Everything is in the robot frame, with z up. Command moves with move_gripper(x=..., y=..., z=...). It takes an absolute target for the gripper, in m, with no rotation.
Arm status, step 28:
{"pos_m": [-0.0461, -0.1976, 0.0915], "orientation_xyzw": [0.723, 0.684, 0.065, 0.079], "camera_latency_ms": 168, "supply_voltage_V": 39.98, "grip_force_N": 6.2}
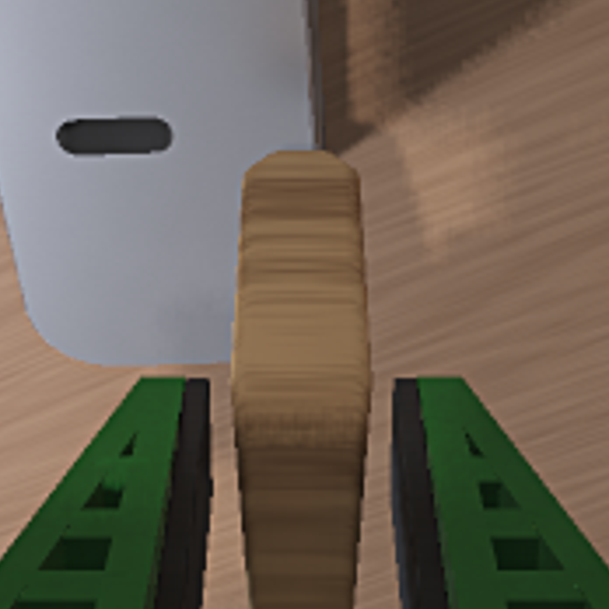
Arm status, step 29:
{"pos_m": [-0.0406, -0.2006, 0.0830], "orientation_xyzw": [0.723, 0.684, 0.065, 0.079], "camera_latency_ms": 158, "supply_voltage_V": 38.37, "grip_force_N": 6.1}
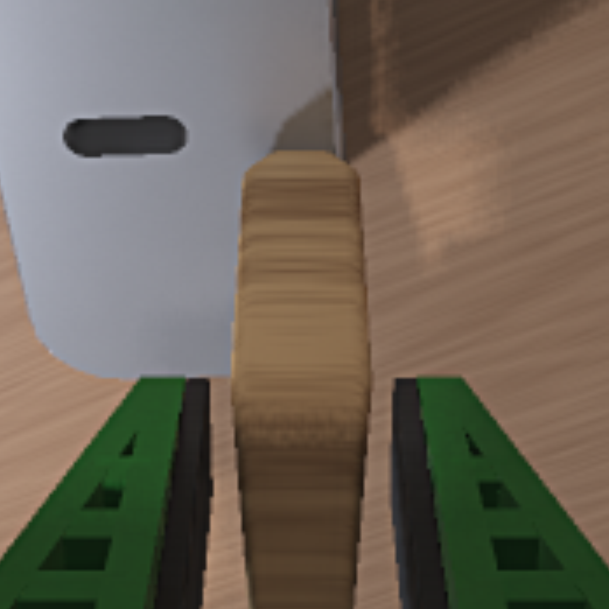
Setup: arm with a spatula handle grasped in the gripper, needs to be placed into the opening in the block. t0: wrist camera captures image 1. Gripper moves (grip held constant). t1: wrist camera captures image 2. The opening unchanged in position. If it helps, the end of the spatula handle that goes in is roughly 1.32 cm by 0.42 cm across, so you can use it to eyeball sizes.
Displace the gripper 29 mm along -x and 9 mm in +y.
move_gripper(x=-0.0696, y=-0.1916, z=0.0830)

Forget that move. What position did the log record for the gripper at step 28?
[-0.0461, -0.1976, 0.0915]
